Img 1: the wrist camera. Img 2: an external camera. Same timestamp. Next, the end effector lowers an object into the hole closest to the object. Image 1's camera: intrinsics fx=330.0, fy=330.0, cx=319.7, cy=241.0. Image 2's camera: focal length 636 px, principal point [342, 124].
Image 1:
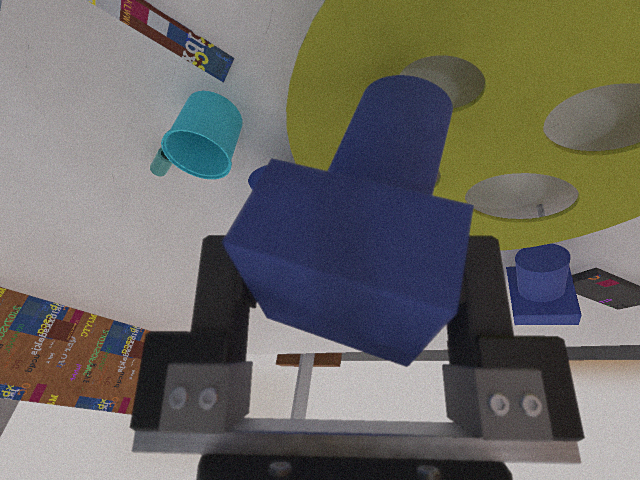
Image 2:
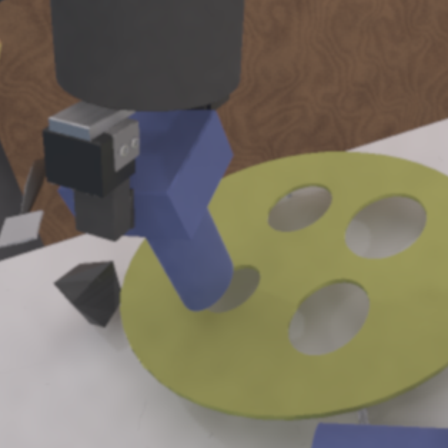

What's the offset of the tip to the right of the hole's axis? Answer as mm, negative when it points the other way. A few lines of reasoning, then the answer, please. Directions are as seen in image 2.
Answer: Tip at [207, 280], hole at [232, 287]
Gap along the axis ≈ 20.9 mm
Pushed straight in, it lands at [214, 306]
Its miss has a component of 22.0 px left
Scale that way ≈ 1.67 px/mm
Offset = 22.0 / 1.67 = 13.2 mm
So: -13.2
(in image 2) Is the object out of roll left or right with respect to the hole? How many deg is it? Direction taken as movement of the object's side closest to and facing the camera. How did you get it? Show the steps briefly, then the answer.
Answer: Across its tip, its midline runs from [185, 278] to [230, 282]
Matched to the hole, that would run from [187, 275] to [228, 286]
So it's rolled about 11° right
So: right, 11°
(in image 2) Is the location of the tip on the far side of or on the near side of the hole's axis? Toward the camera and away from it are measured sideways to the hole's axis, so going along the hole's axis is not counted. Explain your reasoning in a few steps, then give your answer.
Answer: Image 2: tip at [207, 280], hole at [232, 287]
Image 1: tip at [405, 105], hole at [440, 87]
Let g be the gap along the axis, d the offset away from image 2's camera, and s the offset to the right in image 2
s ≈ -13.1 mm
In image 2 it looks 7.8 mm out along the axis: 0.76 g + 0.65 d + 0.01 s = 7.8
In image 1 it looks -15.3 mm across the axis (right is positive): 0.96 d + 0.29 s = -15.3
Solving: g = 20.7 mm, d = -12.0 mm
So: near side
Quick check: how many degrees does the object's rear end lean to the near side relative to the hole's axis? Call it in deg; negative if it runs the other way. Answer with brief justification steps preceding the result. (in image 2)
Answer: If it were straight, the object would be seen about 51° from end-on
It's seen about 42° from end-on
Its rear end leans 51 - 42 = 9° to the near side, so its tip points to the far side
So: 9
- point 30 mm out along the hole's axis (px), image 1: [442, 129]
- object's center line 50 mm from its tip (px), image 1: [378, 184]
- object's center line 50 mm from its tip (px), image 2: [178, 224]
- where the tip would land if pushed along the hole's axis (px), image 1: [406, 77]
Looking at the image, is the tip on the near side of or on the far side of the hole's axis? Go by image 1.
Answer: near side
